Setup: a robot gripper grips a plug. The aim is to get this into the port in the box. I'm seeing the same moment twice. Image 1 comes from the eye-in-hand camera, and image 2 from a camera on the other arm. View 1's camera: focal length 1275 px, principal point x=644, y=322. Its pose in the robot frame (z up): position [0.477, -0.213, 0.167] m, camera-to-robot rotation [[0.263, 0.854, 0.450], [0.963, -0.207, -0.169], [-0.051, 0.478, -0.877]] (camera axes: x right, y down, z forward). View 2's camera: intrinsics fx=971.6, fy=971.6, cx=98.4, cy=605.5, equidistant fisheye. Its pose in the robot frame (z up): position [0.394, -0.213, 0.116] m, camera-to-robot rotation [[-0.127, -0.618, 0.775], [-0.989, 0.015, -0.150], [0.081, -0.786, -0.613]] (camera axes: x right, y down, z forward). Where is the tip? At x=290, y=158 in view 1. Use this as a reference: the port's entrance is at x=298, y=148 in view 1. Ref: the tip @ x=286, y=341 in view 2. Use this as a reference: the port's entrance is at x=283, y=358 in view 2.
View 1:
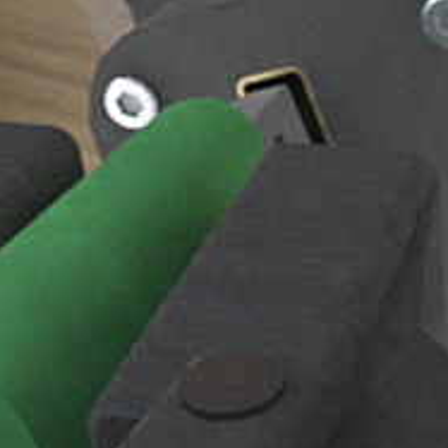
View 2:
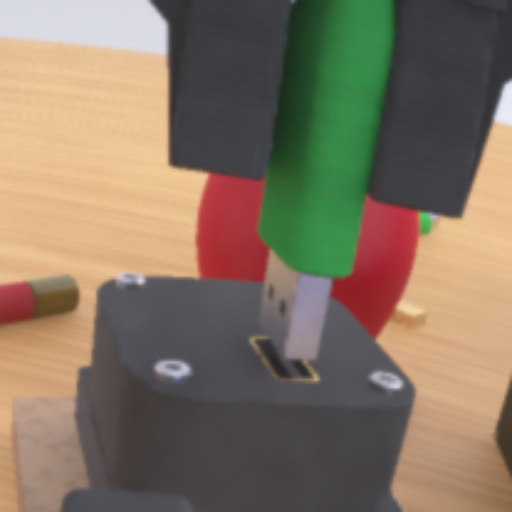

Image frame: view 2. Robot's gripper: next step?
It's lined up and straight, so guide it straight in.

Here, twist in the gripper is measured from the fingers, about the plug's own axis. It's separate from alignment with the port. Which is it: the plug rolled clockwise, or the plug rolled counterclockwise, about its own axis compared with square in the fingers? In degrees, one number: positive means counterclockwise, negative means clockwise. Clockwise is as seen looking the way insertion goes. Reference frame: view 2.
18.3
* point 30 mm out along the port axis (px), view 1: x=160, y=318
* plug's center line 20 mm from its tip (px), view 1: x=203, y=265
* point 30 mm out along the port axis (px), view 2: x=322, y=133
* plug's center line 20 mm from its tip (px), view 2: x=312, y=192
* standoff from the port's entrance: 2.5 mm
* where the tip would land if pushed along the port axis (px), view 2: x=283, y=358
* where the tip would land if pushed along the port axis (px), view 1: x=298, y=147
